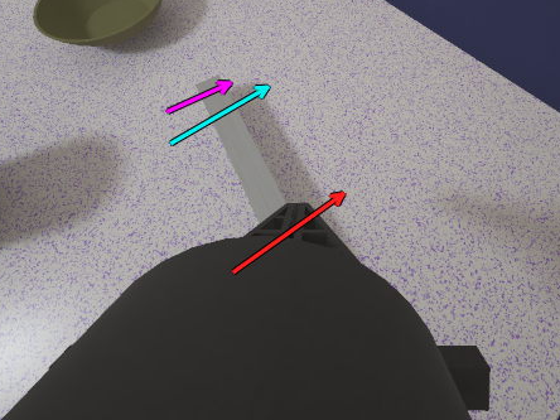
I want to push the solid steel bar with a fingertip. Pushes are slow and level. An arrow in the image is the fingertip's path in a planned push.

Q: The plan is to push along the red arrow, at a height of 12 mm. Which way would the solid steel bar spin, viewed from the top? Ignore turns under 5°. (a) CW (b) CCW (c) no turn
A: b
